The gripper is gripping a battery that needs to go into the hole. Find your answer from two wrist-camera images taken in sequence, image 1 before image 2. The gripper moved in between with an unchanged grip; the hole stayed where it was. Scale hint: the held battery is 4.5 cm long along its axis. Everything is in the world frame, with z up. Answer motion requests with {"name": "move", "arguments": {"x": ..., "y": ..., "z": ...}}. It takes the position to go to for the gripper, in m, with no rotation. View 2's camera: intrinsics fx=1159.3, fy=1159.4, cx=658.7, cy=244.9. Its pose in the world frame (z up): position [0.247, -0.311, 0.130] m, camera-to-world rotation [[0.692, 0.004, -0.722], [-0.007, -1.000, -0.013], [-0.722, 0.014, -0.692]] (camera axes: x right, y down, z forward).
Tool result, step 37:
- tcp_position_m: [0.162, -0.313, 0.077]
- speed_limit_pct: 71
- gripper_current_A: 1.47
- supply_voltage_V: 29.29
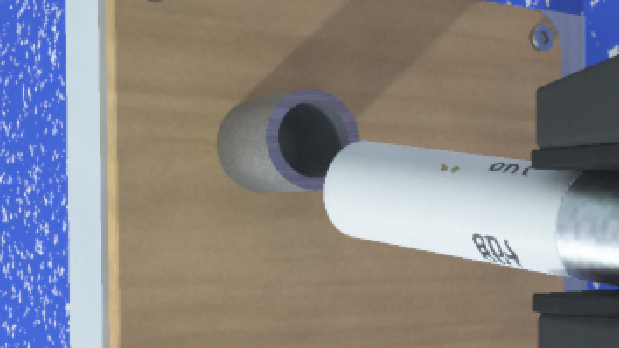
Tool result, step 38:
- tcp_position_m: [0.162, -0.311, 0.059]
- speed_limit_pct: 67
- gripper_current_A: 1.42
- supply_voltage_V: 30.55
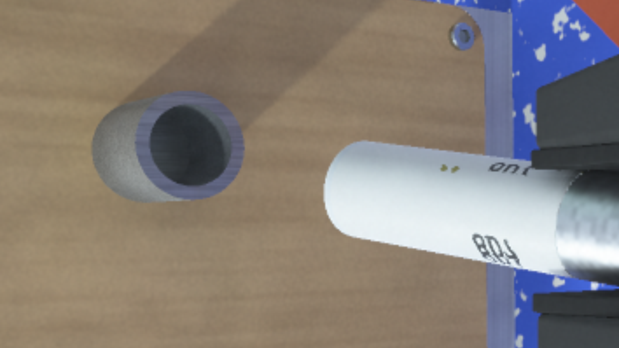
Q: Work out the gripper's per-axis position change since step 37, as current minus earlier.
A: [0.000, 0.002, -0.018]
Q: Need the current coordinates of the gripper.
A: [0.162, -0.311, 0.059]
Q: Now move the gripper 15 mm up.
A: {"name": "move", "arguments": {"x": 0.162, "y": -0.311, "z": 0.074}}
